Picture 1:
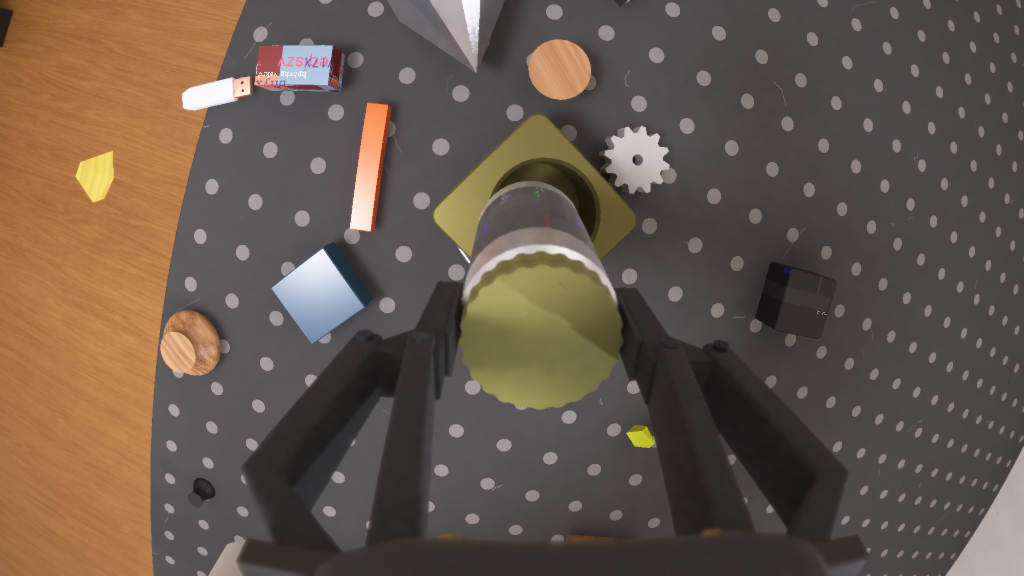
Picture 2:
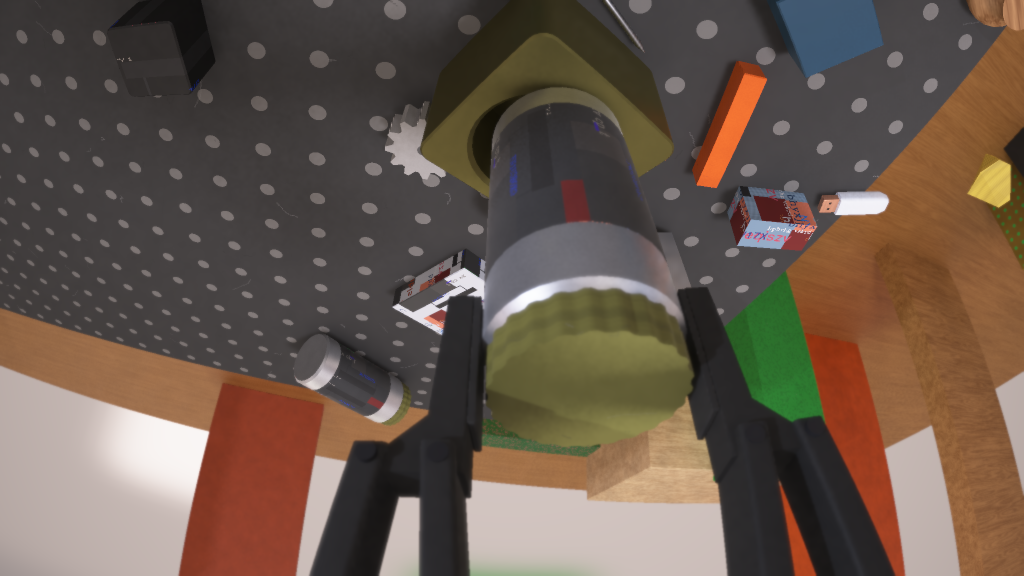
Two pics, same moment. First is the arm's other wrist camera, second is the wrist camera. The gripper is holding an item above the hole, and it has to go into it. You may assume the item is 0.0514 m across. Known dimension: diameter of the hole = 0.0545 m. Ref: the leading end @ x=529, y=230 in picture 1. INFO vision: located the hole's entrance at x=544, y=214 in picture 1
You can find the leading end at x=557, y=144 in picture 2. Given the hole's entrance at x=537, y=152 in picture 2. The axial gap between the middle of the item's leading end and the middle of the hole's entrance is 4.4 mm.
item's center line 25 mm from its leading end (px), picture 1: x=531, y=245
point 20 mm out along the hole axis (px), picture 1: x=549, y=218
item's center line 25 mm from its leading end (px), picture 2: x=562, y=178
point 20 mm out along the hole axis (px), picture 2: x=537, y=185
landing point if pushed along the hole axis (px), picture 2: x=557, y=137
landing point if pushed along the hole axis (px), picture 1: x=528, y=229
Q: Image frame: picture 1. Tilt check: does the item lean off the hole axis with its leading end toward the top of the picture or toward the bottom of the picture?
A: up
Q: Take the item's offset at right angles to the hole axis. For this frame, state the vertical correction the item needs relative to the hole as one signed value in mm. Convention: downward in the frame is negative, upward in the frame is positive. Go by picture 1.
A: +7.5 mm
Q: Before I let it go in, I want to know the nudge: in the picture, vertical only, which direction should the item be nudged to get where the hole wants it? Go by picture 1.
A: Up
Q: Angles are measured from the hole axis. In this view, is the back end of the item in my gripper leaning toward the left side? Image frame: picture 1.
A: Yes
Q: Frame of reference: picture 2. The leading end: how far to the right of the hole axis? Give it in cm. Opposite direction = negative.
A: 0.80
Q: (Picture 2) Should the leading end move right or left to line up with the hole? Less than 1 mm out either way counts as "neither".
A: left
